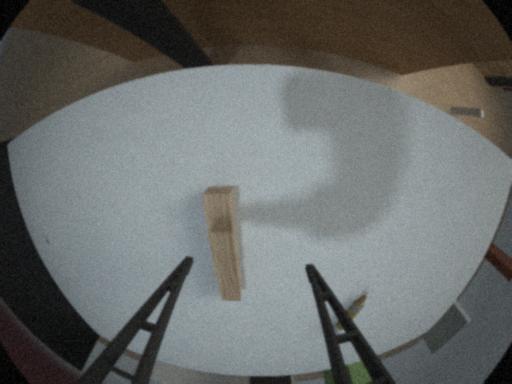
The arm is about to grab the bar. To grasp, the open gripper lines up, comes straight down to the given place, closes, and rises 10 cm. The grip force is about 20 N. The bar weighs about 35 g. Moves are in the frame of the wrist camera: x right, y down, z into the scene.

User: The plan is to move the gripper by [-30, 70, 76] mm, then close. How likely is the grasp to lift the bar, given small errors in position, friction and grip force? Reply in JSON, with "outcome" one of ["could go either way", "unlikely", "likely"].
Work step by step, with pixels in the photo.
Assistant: Open fingertips: [195, 288] and [260, 295]
Their height above the table: 10 mm
Way in: clear.
The fingers overlap it by 10 mm from their tips.
Width at the pads: 22 mm
Once gripped, the pads press on it head-on.
Weight: about 35 g
Center of mass: [225, 253], 64 mm horizontally from the middle of where it's gripped
The pads can hold that.
Answer: {"outcome": "likely"}

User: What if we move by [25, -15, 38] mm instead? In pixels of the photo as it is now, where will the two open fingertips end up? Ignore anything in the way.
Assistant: [234, 229] and [322, 233]

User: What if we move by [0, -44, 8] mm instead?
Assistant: [194, 197] and [304, 204]

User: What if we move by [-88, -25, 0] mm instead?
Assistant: [103, 218] and [181, 231]

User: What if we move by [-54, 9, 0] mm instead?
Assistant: [135, 262] and [230, 278]

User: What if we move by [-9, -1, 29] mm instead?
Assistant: [194, 246] and [286, 252]

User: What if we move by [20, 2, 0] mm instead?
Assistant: [220, 263] and [330, 266]

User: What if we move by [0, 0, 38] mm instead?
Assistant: [206, 244] and [294, 250]
